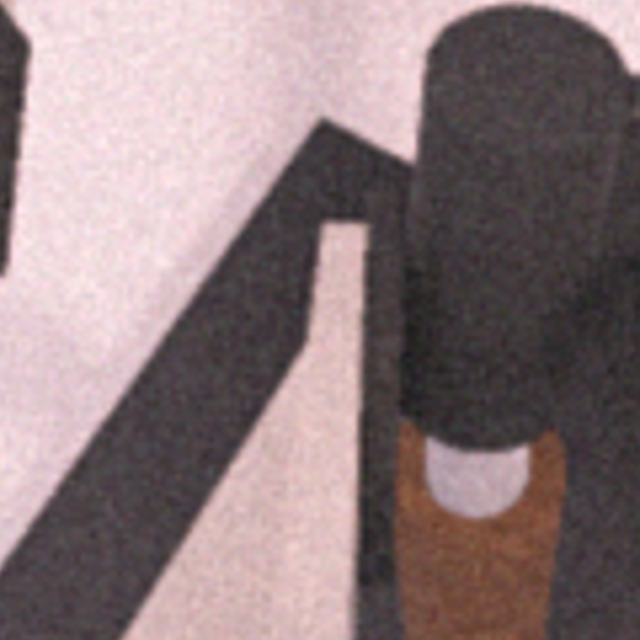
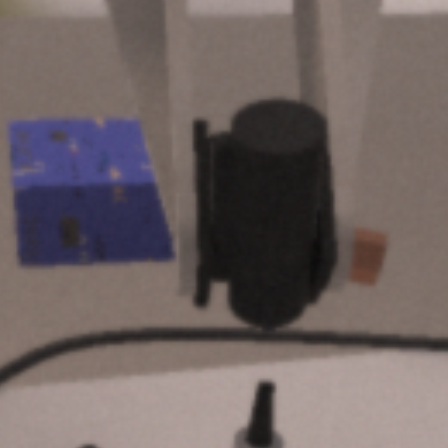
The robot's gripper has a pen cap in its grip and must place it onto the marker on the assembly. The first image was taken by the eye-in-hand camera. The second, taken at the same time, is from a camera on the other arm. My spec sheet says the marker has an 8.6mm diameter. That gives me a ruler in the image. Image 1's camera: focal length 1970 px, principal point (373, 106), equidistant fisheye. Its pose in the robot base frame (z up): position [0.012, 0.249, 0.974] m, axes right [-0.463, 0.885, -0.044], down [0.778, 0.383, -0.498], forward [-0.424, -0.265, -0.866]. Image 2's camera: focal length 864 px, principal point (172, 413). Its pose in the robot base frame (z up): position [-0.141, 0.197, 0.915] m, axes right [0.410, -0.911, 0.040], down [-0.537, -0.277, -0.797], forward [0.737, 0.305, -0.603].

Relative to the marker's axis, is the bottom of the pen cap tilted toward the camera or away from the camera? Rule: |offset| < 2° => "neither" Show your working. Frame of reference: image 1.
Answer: If it were straight, the pen cap would be seen about 22° from end-on
It's seen about 36° from end-on
Its rear end leans 36 - 22 = 14° away from the camera, so its bottom points toward the camera
=> Toward
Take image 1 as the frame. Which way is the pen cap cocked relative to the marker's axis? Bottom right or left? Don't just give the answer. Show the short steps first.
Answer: Bottom at (479, 384)
20 mm back along its center line: (510, 186)
If it were straight, that would be at (481, 255)
The difference has a component of 29.2 px right
At about 17.2 px/mm, that's 29.2 / 17.2 = 1.7 mm
Its rear end leans asin(1.7 / 20) = 5° that way, so its bottom points left
=> Left
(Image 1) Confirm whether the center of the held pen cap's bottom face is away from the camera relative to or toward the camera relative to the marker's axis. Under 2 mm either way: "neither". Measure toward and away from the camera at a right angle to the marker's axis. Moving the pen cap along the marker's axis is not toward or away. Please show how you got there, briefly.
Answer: Image 1: bottom at (479, 384), marker at (477, 348)
Image 2: bottom at (267, 301), marker at (266, 385)
Let g be the gap along the axis, d the offset away from image 1's camera, and s the offset to the right in image 1
s ≈ 0.2 mm
In image 1 it looks -2.4 mm out along the axis: 0.39 g + 0.92 d = -2.4
In image 2 it looks 12.2 mm out along the axis: 0.82 g - 0.56 d - 0.11 s = 12.2
Solving: g = 10.2 mm, d = -6.9 mm
=> Toward
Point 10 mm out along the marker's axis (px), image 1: (478, 291)
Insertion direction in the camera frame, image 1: [0.04, 0.50, 0.87]
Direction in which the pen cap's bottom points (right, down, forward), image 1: [-0.05, 0.69, 0.72]
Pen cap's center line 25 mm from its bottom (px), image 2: (276, 156)
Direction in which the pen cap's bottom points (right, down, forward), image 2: [0.04, 0.63, 0.78]
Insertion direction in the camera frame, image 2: [-0.04, 0.80, 0.60]
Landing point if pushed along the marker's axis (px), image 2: (260, 359)
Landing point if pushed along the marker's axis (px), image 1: (479, 437)
